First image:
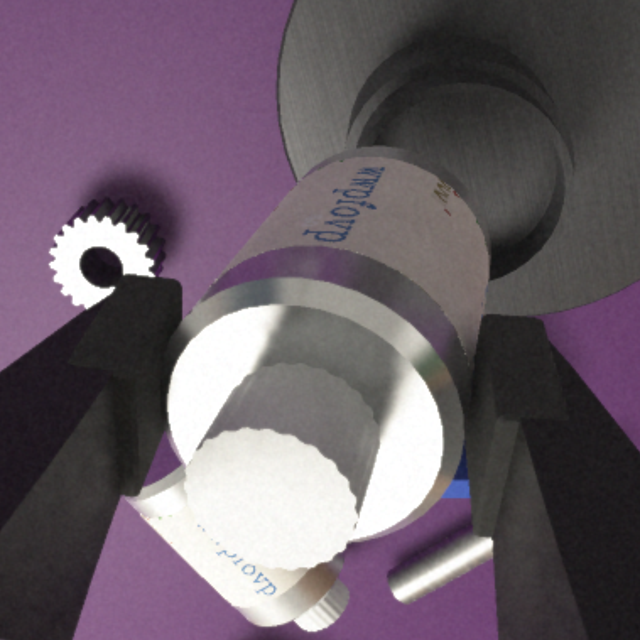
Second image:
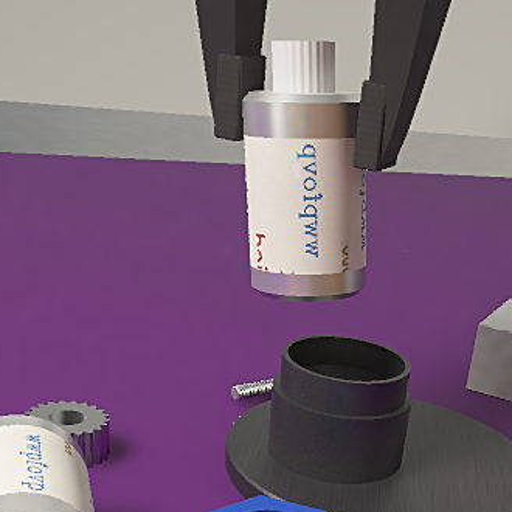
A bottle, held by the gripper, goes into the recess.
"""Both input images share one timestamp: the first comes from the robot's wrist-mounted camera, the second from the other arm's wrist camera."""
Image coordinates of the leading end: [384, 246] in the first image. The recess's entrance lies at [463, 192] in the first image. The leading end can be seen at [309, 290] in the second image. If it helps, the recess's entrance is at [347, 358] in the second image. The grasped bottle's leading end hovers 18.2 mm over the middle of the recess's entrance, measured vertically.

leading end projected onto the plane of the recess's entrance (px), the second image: [303, 350]
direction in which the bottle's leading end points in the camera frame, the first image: [0.17, -0.32, 0.93]
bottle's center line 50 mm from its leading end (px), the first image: [306, 420]
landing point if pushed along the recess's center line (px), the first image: [385, 203]
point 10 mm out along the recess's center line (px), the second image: [351, 325]

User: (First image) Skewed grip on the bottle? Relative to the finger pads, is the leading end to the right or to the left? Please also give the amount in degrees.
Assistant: right, 8 degrees

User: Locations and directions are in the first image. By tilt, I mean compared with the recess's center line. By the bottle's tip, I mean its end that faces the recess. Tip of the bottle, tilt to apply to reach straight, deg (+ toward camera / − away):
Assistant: 3°

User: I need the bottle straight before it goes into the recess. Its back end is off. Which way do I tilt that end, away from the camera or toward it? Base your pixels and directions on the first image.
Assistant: Away from the camera.

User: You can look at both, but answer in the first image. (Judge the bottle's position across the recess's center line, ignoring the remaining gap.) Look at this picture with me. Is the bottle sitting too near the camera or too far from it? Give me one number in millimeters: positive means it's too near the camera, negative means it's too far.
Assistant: -0.8 mm
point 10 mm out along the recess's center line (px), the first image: [467, 214]

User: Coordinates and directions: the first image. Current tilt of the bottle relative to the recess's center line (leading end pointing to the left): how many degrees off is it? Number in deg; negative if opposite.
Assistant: -8
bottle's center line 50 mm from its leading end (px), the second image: [304, 101]
